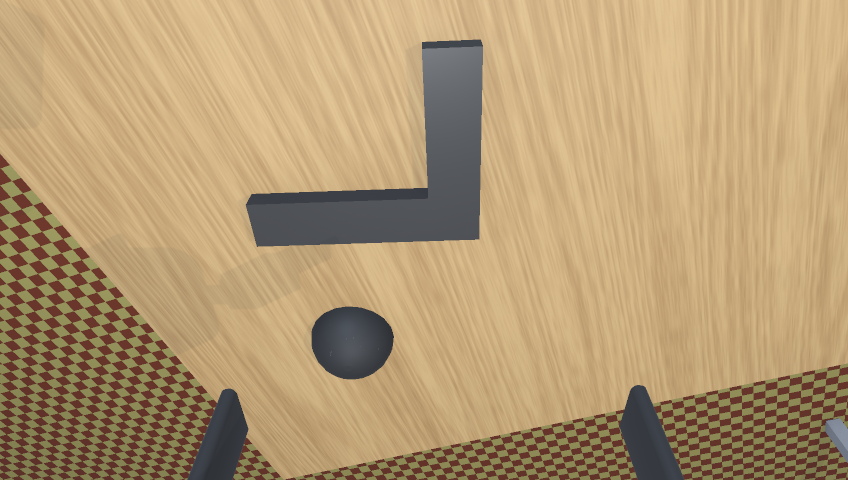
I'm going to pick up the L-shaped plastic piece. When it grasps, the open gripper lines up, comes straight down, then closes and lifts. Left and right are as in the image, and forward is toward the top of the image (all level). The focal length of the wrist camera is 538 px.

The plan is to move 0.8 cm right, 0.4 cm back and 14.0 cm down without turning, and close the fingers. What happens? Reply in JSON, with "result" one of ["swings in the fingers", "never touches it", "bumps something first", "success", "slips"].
{"result": "success"}

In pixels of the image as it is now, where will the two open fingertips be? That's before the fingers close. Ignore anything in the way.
[347, 164] and [546, 162]

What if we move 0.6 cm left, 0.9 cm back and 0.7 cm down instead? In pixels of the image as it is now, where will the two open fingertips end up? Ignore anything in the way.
[233, 409] and [585, 407]

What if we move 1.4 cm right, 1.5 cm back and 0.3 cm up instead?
[306, 456] and [669, 453]

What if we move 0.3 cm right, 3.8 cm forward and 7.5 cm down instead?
[295, 136] and [585, 132]

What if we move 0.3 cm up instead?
[240, 420] and [627, 417]

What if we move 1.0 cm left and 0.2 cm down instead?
[207, 401] and [581, 398]

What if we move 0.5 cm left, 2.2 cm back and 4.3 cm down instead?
[278, 346] and [556, 343]
